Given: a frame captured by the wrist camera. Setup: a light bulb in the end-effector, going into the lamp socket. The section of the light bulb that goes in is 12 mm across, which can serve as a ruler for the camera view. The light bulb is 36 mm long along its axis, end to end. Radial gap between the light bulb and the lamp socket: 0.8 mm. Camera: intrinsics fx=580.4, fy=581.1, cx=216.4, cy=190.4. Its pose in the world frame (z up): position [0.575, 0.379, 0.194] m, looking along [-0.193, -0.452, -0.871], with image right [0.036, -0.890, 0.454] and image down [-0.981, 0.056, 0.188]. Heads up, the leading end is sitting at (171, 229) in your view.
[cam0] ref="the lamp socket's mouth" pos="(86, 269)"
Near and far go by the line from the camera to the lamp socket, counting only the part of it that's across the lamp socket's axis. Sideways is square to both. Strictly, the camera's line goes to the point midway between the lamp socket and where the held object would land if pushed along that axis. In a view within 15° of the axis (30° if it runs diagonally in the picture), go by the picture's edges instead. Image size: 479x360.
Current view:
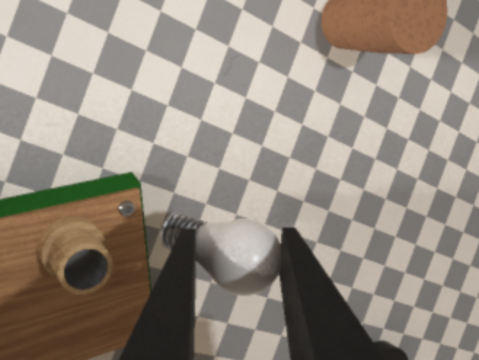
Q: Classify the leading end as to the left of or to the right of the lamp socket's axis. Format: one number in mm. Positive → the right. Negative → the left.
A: 27
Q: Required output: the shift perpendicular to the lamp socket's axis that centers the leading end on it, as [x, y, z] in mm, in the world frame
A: [-13.3, 23.9, -1.2]
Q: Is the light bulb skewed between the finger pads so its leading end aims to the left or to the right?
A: Left
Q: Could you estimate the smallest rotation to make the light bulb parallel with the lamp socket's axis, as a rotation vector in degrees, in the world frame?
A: [-31, 2, -4]
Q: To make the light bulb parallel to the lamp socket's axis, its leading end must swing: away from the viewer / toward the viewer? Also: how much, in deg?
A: 22° away
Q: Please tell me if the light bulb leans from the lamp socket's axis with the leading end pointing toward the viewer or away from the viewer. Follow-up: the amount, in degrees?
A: 22° toward
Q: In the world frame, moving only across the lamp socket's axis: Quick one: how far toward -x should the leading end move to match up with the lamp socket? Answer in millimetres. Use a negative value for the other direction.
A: 13
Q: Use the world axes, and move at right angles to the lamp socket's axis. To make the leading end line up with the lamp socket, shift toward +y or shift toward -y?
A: +y
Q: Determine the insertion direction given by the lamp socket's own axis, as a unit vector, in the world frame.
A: [0.13, 0.02, -0.99]
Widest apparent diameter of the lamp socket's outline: 46 px
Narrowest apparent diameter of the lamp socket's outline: 38 px
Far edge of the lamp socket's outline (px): (99, 283)
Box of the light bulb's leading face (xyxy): [159, 211, 181, 247]
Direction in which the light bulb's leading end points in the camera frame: [-0.85, -0.27, 0.45]
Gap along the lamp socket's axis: 7 mm
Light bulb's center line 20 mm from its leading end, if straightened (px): (199, 256)
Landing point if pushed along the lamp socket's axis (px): (162, 221)
